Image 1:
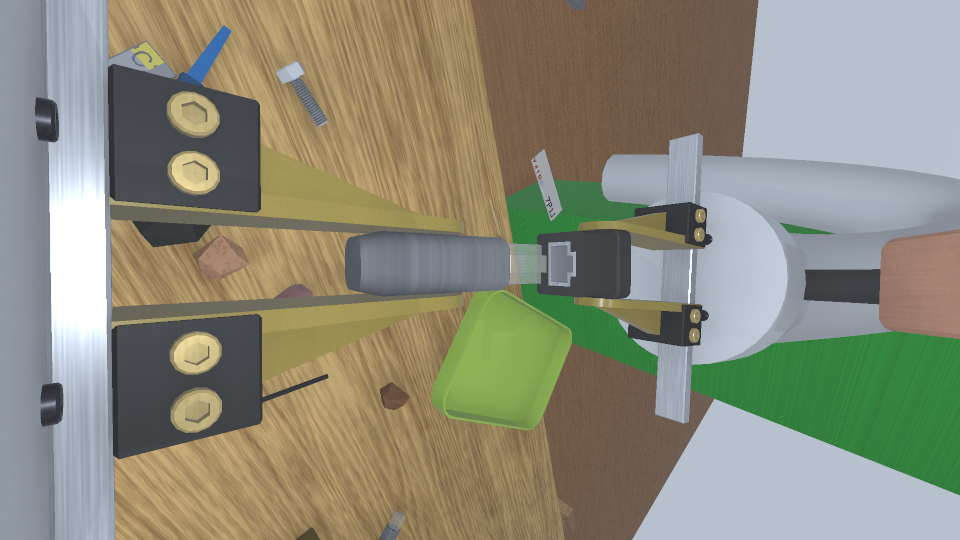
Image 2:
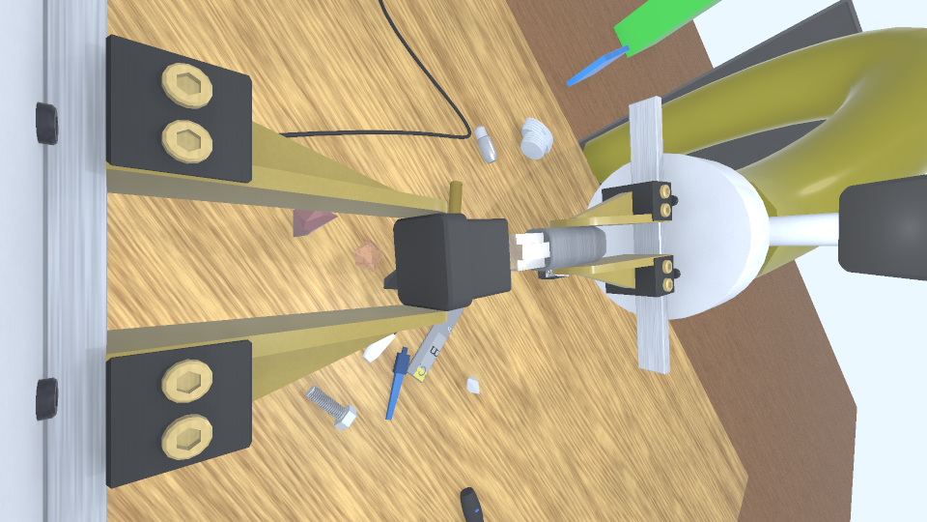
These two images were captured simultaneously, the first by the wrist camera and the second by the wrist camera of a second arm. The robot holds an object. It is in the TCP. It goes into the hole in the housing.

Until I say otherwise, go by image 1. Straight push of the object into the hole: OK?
Yes. It's lined up and straight, so push it straight in.

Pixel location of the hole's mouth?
[559, 264]

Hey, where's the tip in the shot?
[533, 264]

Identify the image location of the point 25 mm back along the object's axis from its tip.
[468, 263]

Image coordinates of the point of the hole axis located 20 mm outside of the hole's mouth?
[513, 263]

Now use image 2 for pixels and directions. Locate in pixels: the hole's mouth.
[483, 255]

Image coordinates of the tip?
[508, 252]

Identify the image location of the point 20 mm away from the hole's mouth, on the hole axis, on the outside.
[525, 251]

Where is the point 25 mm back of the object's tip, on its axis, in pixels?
[552, 248]

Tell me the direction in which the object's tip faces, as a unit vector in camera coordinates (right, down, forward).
[-0.72, 0.09, -0.68]

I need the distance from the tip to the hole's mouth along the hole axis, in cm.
1.15

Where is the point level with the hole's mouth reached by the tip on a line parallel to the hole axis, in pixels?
[483, 255]

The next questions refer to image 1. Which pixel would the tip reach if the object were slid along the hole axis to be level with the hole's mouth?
[558, 264]
